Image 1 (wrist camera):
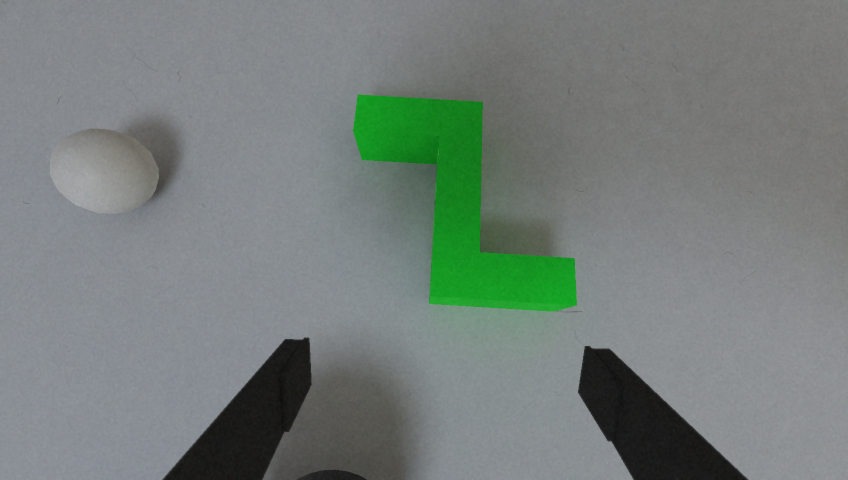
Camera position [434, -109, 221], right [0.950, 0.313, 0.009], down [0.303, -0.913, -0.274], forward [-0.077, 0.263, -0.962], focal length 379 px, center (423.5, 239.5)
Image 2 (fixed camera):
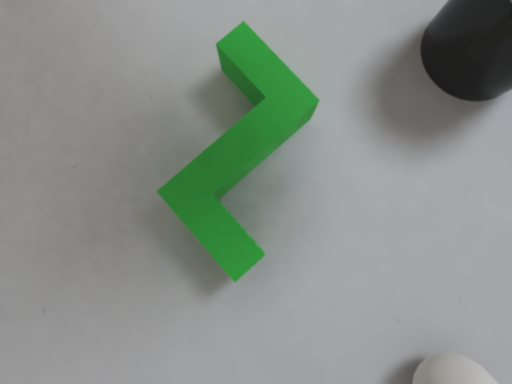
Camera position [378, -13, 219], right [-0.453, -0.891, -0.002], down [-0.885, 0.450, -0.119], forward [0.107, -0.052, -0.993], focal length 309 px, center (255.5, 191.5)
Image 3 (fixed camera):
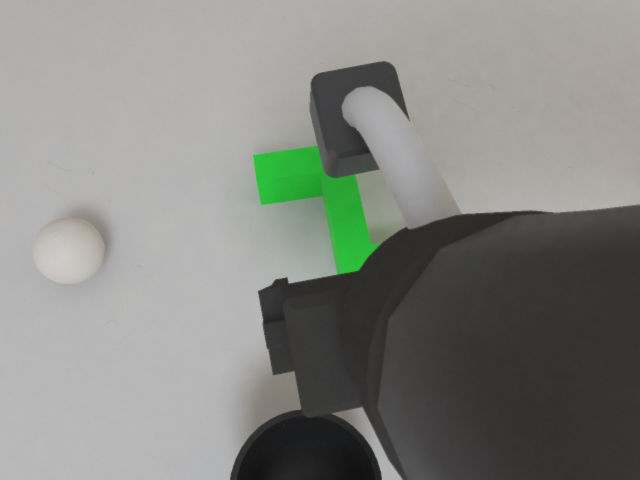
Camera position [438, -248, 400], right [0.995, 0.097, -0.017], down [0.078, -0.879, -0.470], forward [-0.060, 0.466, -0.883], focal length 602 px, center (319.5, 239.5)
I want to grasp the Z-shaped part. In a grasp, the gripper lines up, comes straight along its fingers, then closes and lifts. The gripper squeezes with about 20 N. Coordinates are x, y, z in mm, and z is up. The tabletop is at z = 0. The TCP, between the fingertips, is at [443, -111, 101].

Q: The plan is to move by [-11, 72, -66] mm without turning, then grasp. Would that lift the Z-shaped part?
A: Yes.

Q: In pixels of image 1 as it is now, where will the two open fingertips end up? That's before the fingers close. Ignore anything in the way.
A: [380, 210] and [535, 215]

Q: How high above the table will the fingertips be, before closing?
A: 35 mm
